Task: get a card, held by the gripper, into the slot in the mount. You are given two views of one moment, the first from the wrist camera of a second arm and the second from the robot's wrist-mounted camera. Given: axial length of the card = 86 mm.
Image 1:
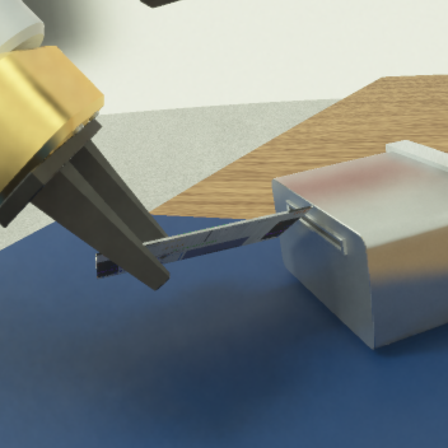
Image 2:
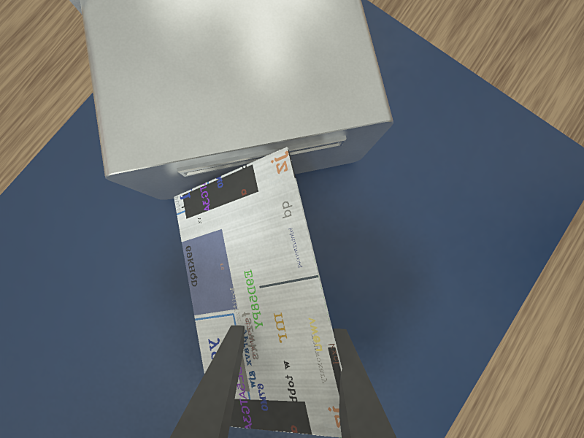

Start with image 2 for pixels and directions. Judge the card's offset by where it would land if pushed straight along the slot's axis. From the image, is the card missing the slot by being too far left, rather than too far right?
Yes

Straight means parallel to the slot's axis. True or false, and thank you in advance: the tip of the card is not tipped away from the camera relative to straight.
False

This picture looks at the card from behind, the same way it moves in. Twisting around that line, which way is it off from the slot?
Counterclockwise.

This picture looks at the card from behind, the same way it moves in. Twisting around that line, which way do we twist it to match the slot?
Clockwise.

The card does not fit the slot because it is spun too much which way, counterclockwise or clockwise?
counterclockwise

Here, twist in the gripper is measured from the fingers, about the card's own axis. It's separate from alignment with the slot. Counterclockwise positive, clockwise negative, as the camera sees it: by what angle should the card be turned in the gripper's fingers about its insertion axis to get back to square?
-29°

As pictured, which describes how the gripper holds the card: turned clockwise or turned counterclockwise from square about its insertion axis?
It's held turned counterclockwise from square.

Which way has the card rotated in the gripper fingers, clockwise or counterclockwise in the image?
Counterclockwise

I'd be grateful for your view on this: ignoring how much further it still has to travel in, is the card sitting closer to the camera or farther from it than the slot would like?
farther

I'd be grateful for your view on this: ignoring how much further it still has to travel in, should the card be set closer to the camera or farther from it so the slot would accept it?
closer
